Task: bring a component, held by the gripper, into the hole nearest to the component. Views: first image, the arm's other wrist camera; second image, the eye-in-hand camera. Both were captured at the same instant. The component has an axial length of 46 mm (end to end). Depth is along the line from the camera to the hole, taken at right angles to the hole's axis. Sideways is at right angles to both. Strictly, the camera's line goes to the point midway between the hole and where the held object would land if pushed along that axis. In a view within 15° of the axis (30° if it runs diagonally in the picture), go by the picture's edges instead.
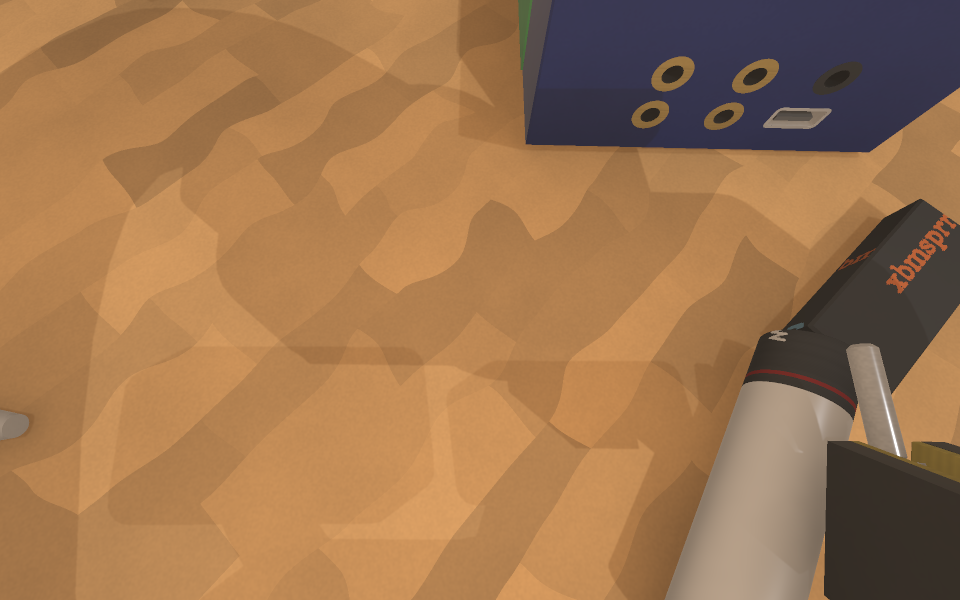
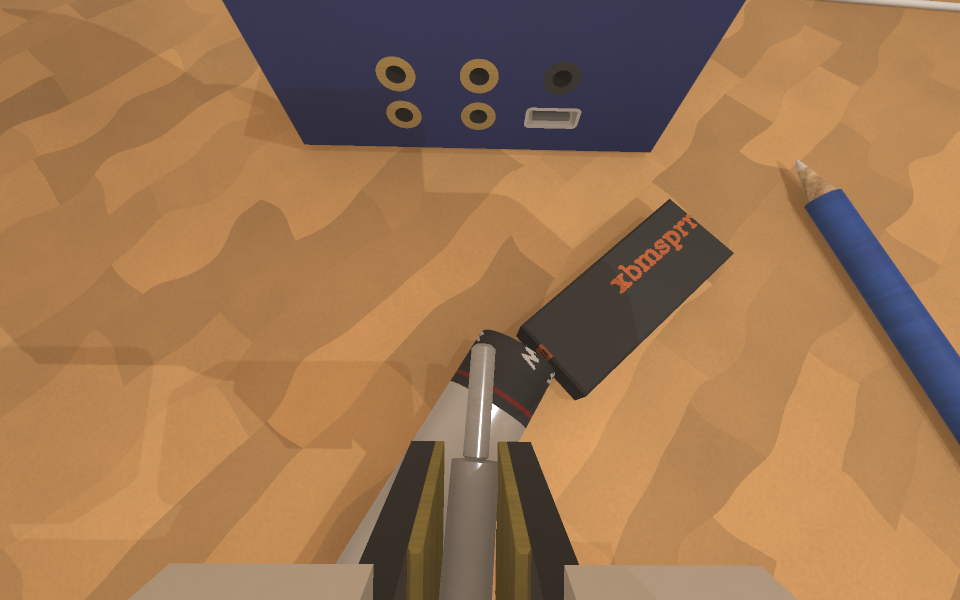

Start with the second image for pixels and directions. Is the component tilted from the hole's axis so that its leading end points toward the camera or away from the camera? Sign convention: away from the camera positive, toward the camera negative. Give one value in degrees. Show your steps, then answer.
If it were straight, the component would be seen about 77° from end-on
It's seen about 78° from end-on
Its back end leans 78 - 77 = 1° away from the camera, so its leading end points toward the camera
Final answer: -1
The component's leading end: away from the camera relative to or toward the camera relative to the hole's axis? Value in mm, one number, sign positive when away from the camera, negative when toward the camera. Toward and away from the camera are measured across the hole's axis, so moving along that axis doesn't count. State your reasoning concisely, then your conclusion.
The second image: leading end at [483, 345], hole at [479, 76]
The first image: leading end at [861, 345], hole at [754, 76]
Let g be the gap along the axis, d the offset away from the second image's camera, and s the offset to the right in the second image
s ≈ 1.4 mm
In the second image it looks 39.1 mm out along the axis: 0.64 g + 0.77 d - 0.01 s = 39.1
In the first image it looks 2.7 mm across the axis (right is positive): -0.69 d + 0.72 s = 2.7
Solving: g = 64.1 mm, d = -2.5 mm
Final answer: -2.5
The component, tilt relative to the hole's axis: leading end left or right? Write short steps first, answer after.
Leading end at [483, 345]
30 mm back along its center line: [468, 550]
If it were straight, that would be at [482, 552]
The difference has a component of 13.8 px left
At about 7.0 px/mm, that's 13.8 / 7.0 = 2.0 mm
Its back end leans asin(2.0 / 30) = 4° that way, so its leading end points right
Final answer: Right
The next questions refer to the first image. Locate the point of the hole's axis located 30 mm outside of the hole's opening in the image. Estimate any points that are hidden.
[789, 186]
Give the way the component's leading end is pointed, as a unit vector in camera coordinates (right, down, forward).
[0.07, -0.94, 0.32]
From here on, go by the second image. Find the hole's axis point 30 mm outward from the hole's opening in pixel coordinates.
[477, 186]
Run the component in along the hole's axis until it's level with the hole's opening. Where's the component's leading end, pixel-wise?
[485, 67]
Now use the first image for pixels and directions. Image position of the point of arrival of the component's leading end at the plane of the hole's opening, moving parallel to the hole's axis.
[768, 67]
